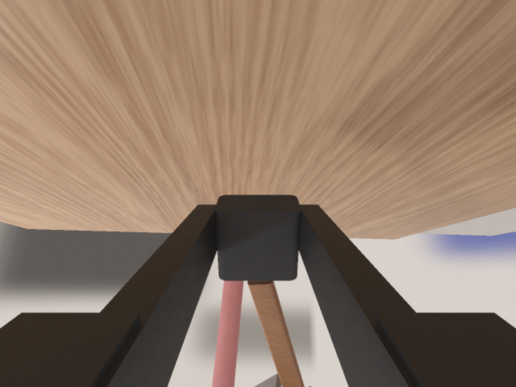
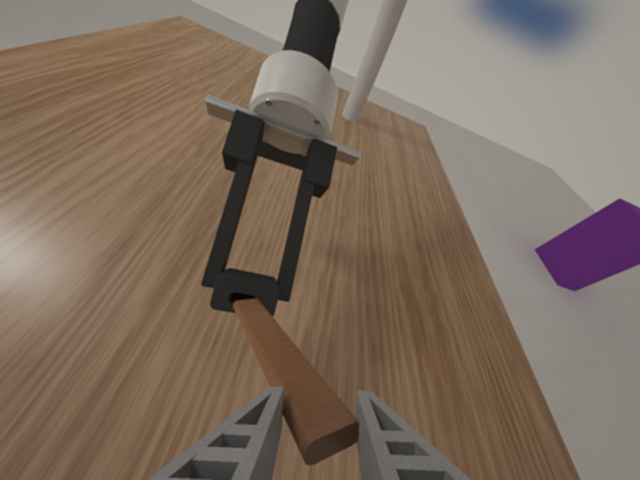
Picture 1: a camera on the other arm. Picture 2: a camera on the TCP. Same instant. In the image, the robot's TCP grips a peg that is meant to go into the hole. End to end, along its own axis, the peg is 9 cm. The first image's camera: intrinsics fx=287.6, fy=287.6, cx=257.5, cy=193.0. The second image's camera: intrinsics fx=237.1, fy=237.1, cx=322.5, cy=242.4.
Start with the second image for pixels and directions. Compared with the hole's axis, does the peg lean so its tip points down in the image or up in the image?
Up

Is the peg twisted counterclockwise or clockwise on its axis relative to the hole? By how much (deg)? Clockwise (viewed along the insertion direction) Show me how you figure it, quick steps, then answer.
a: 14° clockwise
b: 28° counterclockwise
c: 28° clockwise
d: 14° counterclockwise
Across its tip, its midline runs from [233, 305] to [259, 302]
Matched to the hole, that would run from [233, 302] to [258, 305]
So it's rolled about 14° counterclockwise
So: d

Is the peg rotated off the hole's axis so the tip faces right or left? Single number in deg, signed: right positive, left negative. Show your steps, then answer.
Tip at [246, 304]
50 mm back along its center line: [274, 348]
If it were straight, that would be at [237, 343]
The difference has a component of 37.2 px right
At about 3.13 px/mm, that's 37.2 / 3.13 = 11.9 mm
Its back end leans asin(11.9 / 50) = 14° that way, so its tip points left
So: -14

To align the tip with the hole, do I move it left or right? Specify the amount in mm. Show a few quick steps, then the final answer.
Tip at [246, 304], hole at [243, 299]
Gap along the axis ≈ 8.7 mm
Pushed straight in, it lands at [247, 300]
Its miss has a component of 4.2 px right
Scale that way ≈ 1.87 px/mm
Offset = 4.2 / 1.87 = 2.2 mm
So: Left, 2.2 mm

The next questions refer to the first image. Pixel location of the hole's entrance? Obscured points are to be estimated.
[255, 266]

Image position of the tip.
[260, 281]

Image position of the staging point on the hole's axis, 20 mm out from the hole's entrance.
[255, 299]

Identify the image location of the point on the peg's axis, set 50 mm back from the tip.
[282, 351]

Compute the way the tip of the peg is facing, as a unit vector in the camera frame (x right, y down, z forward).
[-0.25, -0.90, -0.37]

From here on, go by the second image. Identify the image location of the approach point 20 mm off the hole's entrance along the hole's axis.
[240, 309]

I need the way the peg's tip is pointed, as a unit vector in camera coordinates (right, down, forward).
[-0.48, -0.08, 0.88]

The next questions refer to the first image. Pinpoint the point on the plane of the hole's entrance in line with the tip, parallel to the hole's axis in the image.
[260, 266]

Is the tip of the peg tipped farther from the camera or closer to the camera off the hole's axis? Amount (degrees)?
Closer, 1°

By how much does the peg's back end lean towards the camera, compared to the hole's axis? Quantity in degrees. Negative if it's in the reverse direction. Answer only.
-1
